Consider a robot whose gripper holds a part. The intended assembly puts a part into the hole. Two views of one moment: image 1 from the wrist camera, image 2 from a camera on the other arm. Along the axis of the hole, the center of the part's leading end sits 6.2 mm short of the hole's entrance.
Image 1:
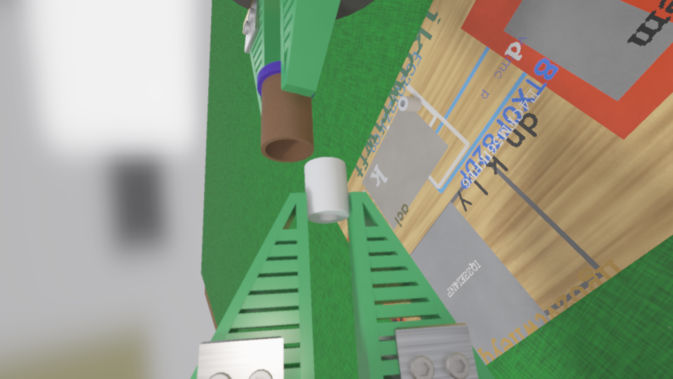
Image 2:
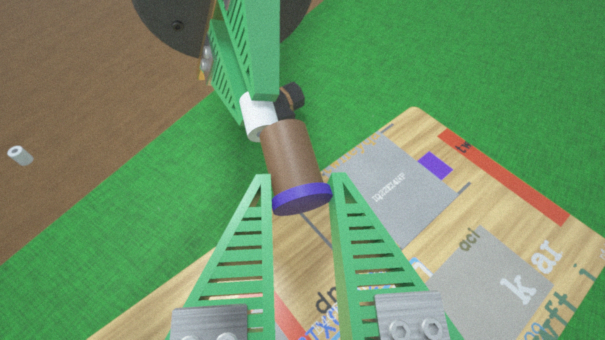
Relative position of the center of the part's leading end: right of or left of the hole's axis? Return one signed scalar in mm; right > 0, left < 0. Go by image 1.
11

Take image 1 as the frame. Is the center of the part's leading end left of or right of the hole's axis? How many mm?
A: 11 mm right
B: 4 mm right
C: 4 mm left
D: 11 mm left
A

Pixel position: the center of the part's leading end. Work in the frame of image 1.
(325,166)

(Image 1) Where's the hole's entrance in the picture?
(287,150)

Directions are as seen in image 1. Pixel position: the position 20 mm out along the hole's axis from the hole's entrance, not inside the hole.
(288,215)

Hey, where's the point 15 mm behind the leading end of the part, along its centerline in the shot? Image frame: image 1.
(328,216)

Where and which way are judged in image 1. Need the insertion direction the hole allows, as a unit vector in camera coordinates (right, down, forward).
[-0.07, -0.92, 0.38]

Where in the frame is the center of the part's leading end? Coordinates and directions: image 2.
(264,133)

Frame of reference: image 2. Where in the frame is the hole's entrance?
(282,132)

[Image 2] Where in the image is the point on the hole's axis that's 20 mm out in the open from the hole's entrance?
(268,83)

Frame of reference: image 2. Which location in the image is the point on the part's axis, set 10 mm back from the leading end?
(258,110)

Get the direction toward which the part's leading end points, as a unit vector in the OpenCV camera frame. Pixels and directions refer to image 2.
[0.26, 0.90, -0.35]

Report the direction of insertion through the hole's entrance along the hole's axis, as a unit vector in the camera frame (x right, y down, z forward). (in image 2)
[0.26, 0.90, -0.35]

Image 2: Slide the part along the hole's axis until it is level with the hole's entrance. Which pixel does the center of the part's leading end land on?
(268,148)

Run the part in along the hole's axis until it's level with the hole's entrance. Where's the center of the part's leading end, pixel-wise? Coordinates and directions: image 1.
(324,147)
